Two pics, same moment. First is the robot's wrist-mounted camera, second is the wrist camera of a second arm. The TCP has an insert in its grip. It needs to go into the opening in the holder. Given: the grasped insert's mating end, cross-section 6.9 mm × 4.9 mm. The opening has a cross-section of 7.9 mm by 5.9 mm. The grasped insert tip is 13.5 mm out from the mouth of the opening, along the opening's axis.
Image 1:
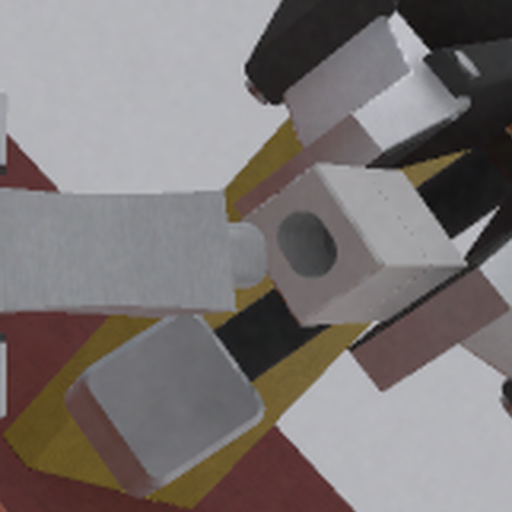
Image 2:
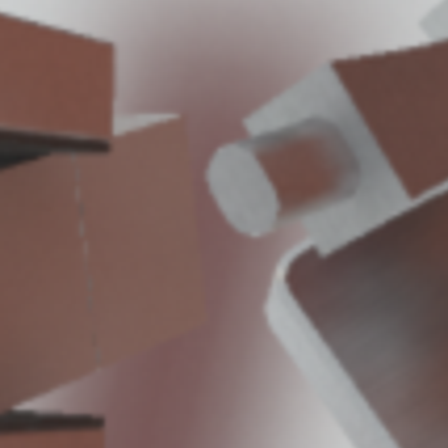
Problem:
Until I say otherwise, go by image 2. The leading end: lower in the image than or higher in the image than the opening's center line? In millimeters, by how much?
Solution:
lower, 1.1 mm
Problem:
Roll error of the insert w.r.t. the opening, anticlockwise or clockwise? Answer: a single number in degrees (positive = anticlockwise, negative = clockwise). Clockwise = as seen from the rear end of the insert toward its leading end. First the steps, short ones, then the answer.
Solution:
Across its leading end, its midline runs from x=218, y=149 to x=266, y=232
Matched to the opening, that would run from x=237, y=143 to x=247, y=237
So it's rolled about 29° clockwise
So: -29
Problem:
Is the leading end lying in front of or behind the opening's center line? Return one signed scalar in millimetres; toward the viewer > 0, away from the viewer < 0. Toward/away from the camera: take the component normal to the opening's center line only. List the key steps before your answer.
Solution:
Leading end at x=242, y=190, opening at x=124, y=217
Gap along the axis ≈ 13.5 mm
Pushed straight in, it lands at x=137, y=229
Its miss has a component of 8.4 px toward the viewer
Scale that way ≈ 11.99 px/mm
Offset = 8.4 / 11.99 = 0.7 mm
So: 0.7
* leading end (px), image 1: x=246, y=255
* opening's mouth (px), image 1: x=306, y=244
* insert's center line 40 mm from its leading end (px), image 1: x=31, y=253
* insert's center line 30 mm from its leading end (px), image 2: x=434, y=119
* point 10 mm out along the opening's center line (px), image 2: x=203, y=188
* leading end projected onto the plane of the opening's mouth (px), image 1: x=303, y=255
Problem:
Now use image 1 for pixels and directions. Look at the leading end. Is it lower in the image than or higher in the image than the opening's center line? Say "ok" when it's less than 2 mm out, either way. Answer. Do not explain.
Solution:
ok
